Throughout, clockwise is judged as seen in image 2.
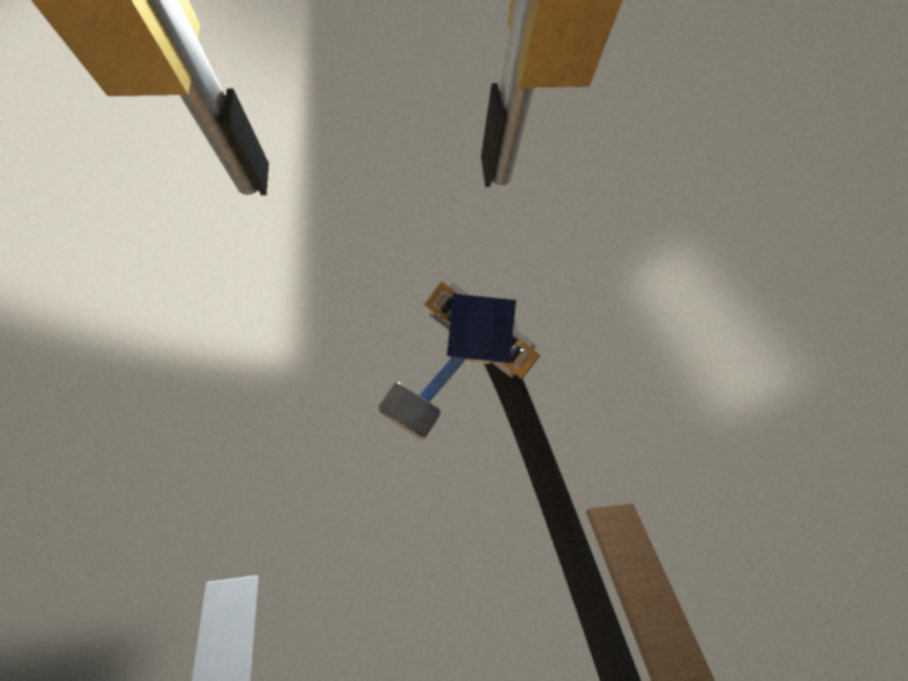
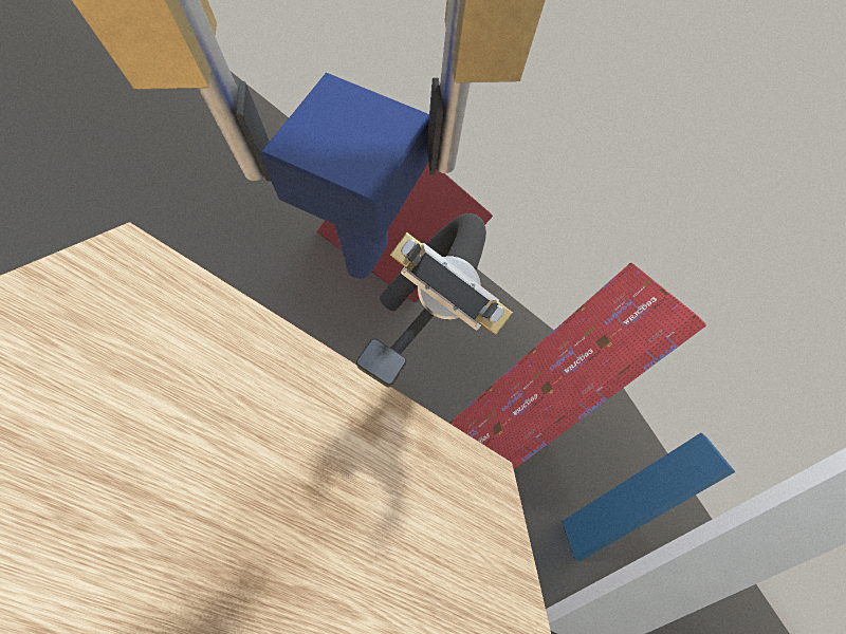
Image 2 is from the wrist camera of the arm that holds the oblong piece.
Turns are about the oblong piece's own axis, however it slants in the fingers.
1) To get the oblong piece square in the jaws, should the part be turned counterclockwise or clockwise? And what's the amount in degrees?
counterclockwise, 31°
